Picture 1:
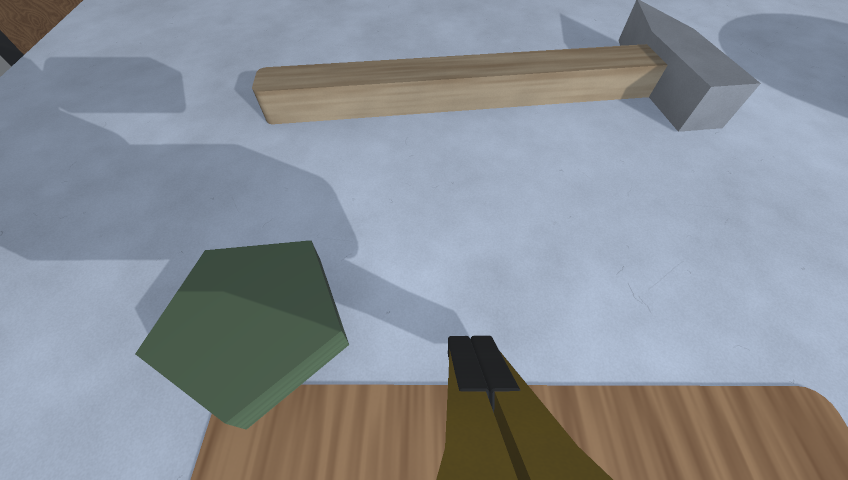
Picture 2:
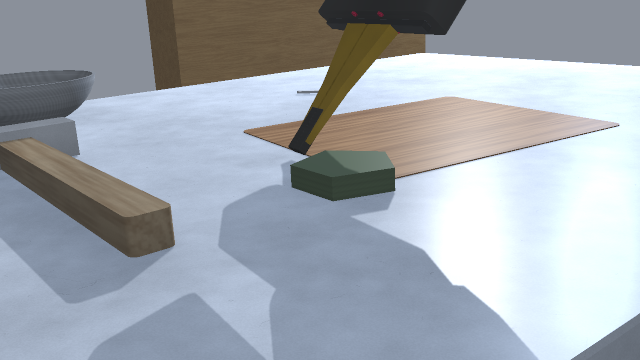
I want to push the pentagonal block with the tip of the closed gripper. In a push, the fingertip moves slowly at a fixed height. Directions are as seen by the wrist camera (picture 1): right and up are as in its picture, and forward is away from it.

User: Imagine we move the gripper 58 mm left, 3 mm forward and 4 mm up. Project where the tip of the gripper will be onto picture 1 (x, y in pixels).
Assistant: [315, 333]

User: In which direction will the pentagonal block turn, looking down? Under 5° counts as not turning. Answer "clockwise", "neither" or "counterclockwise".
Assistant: neither

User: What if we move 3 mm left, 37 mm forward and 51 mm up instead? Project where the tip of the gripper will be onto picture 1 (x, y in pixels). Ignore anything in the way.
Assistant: [453, 216]

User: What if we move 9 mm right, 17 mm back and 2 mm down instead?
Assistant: [504, 366]

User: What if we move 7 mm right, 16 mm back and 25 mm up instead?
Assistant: [498, 284]

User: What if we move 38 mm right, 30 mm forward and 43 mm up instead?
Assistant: [543, 231]
